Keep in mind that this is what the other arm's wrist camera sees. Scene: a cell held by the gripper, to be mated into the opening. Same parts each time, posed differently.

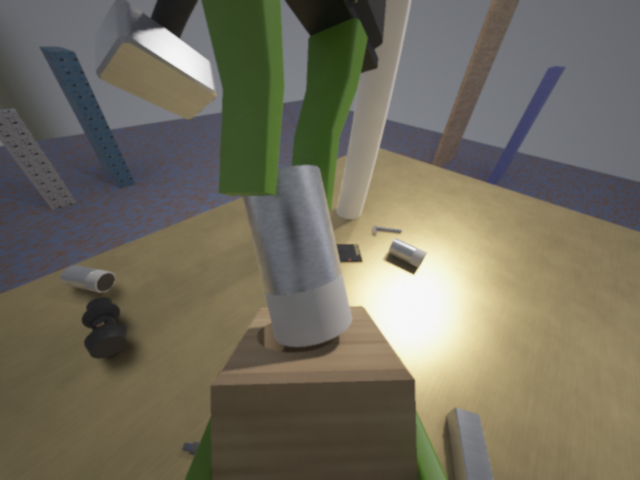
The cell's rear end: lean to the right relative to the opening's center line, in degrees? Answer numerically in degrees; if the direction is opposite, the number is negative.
-11

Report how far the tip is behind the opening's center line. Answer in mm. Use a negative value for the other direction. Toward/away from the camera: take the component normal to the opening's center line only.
-4.0

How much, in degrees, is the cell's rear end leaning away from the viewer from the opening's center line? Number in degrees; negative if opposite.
-1

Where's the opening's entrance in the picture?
(297, 332)

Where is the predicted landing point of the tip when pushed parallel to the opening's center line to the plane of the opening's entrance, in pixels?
(313, 336)

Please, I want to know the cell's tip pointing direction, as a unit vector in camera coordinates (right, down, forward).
[0.22, 0.98, 0.03]

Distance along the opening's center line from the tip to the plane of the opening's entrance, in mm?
3.6 mm

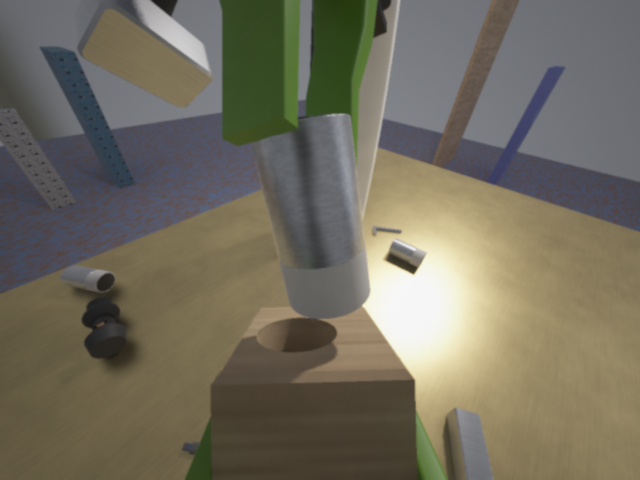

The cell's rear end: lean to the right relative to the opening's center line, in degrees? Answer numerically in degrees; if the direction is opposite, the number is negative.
-9

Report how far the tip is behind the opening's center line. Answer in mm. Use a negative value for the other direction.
-6.8

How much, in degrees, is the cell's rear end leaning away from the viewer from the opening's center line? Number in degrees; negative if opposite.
-18

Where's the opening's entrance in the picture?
(297, 332)

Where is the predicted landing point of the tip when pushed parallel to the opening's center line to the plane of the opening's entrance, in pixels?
(330, 340)

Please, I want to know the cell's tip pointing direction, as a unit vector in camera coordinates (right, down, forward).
[0.17, 0.94, 0.30]

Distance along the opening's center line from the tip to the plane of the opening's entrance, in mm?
15.2 mm

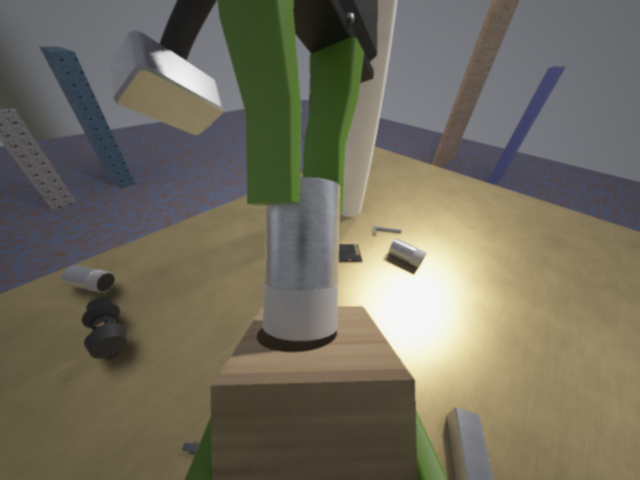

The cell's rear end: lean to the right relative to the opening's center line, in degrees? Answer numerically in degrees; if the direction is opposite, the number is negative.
3

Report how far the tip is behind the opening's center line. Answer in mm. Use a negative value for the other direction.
1.7

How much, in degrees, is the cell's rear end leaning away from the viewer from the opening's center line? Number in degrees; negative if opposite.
1

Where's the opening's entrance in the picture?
(297, 332)

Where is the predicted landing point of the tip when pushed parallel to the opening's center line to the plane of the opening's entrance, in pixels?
(300, 329)

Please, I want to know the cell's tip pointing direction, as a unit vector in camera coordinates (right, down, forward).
[-0.02, 1.00, -0.03]

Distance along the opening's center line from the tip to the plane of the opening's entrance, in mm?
1.4 mm

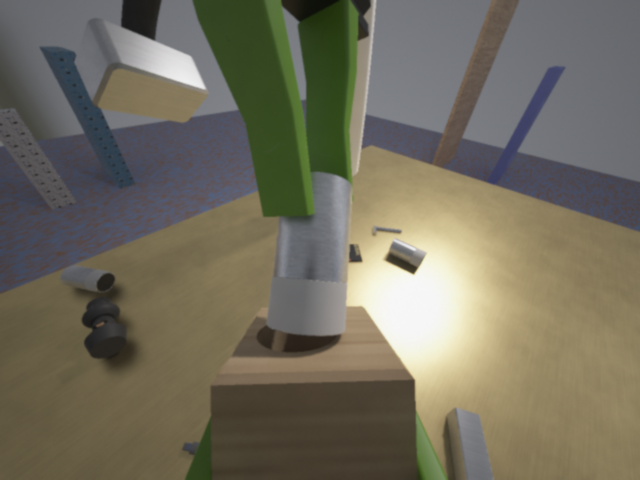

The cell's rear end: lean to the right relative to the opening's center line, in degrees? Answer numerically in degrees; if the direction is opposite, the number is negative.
7

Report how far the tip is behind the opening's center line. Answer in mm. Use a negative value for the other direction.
-3.4

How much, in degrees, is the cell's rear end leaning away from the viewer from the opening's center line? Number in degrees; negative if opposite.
12

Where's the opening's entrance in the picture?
(297, 332)

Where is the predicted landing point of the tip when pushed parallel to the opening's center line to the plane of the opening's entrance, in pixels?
(305, 336)

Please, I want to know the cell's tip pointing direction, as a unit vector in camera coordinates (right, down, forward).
[-0.08, 0.97, -0.21]

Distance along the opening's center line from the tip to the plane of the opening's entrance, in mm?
2.9 mm

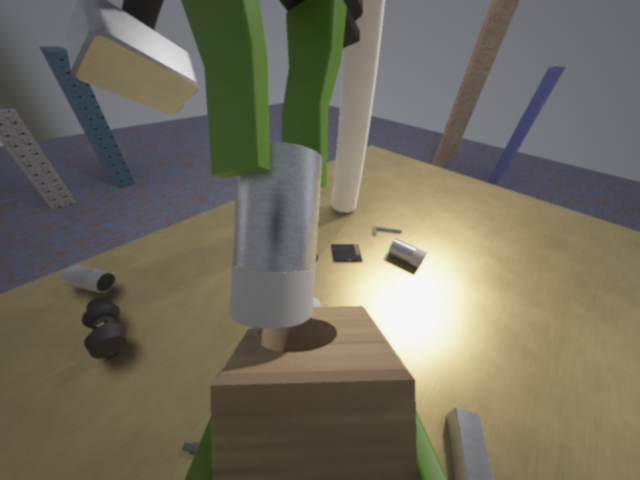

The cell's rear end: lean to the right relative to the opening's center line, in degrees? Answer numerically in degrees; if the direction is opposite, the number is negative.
5

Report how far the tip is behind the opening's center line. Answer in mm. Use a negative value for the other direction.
-5.5

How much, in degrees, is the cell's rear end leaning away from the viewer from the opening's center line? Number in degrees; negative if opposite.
-2

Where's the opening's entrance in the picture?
(297, 332)

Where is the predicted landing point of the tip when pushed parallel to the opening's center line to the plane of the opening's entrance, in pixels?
(272, 341)

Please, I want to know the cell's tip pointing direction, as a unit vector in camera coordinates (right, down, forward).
[-0.06, 1.00, 0.01]

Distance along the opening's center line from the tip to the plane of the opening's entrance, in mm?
9.4 mm
